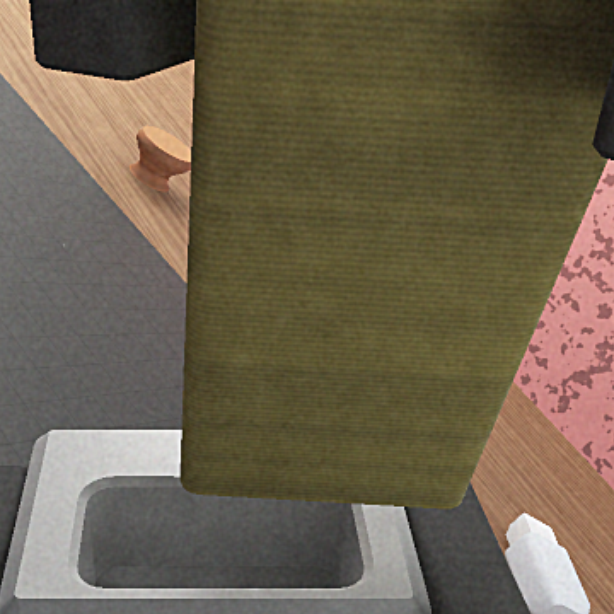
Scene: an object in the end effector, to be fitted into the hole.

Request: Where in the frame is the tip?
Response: (318, 451)

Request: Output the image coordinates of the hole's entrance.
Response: (219, 528)

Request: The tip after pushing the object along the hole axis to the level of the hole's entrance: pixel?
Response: (310, 520)

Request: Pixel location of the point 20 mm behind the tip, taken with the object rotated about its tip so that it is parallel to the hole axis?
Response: (337, 287)

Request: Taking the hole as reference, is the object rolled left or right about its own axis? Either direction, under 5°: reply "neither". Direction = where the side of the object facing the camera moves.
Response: neither

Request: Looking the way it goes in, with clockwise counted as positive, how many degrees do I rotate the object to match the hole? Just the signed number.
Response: -2.4

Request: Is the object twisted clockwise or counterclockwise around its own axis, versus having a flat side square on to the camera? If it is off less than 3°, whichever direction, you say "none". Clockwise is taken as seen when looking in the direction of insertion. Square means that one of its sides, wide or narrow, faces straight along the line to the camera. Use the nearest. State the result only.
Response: counterclockwise

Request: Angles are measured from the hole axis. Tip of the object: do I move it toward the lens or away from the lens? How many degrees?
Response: Toward the lens, 8.6°

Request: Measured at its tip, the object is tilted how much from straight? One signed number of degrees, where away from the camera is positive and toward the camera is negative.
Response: +8.6°

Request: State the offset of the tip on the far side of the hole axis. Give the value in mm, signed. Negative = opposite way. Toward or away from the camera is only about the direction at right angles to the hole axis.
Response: 3

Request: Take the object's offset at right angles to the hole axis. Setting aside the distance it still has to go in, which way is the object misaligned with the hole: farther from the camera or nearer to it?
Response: Farther
